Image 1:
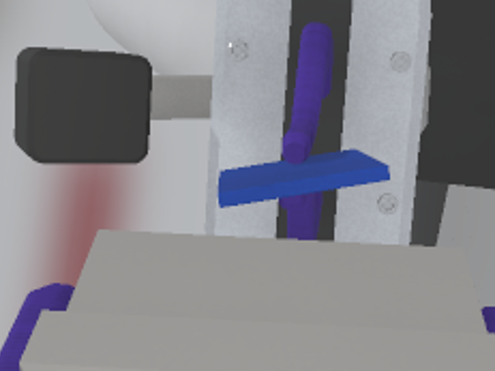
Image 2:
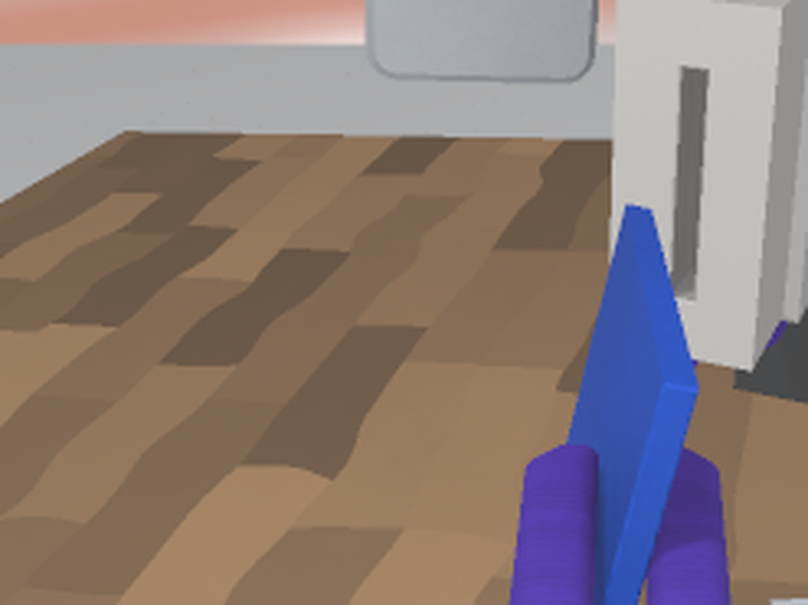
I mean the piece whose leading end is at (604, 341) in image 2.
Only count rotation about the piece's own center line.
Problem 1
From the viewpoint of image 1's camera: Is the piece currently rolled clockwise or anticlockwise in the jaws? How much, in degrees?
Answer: Anticlockwise, 13 degrees
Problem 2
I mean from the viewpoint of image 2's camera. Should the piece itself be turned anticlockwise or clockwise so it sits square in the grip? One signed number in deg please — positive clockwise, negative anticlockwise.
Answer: -13
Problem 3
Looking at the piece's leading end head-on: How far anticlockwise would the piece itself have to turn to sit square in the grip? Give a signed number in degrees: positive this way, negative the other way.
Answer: -13
